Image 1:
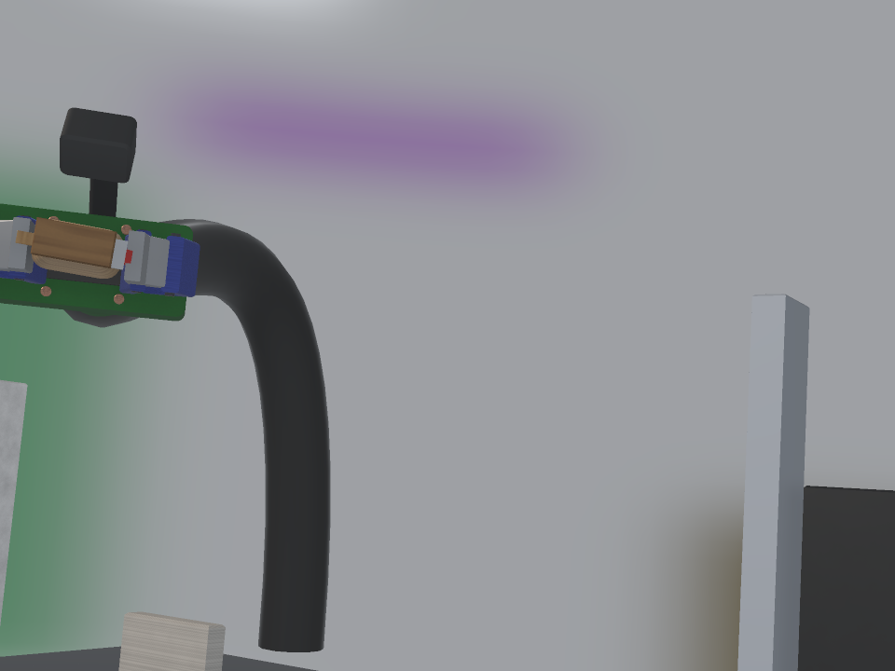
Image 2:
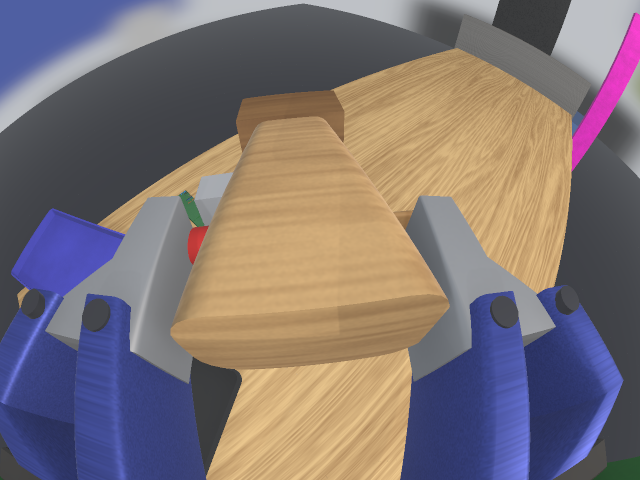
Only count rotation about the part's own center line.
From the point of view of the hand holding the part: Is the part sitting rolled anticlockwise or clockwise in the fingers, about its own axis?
Anticlockwise
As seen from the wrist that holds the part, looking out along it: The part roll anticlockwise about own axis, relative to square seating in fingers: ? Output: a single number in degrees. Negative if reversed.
3.9
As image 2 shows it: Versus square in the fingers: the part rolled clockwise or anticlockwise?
Anticlockwise
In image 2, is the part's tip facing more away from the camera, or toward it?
Away
